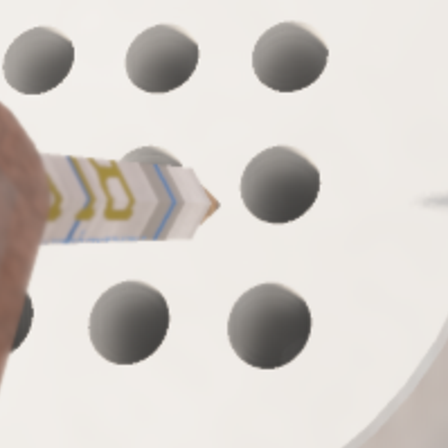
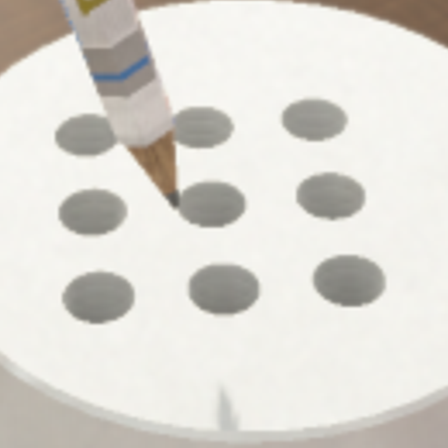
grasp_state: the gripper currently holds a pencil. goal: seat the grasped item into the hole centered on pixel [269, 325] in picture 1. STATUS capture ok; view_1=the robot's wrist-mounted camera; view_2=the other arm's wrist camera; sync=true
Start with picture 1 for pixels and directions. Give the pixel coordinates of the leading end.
(216, 205)
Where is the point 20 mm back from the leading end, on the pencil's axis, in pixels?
(152, 203)
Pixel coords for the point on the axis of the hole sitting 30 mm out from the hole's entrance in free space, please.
(210, 259)
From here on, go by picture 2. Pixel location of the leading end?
(176, 207)
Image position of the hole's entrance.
(98, 297)
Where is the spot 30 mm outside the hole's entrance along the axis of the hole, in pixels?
(89, 131)
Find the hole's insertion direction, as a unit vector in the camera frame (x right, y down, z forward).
[0.06, 0.58, 0.81]
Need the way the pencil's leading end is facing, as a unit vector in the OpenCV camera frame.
[0.35, 0.61, 0.71]
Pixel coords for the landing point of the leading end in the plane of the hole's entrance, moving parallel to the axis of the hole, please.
(175, 267)
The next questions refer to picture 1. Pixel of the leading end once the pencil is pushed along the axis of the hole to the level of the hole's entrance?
(238, 233)
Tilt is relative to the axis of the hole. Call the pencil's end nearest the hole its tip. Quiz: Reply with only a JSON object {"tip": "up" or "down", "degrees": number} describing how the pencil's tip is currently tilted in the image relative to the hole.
{"tip": "up", "degrees": 17}
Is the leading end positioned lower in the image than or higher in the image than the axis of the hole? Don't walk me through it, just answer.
Higher
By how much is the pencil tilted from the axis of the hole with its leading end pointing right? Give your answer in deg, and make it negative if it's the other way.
6
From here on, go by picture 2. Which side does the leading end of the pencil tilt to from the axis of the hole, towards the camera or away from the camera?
Towards
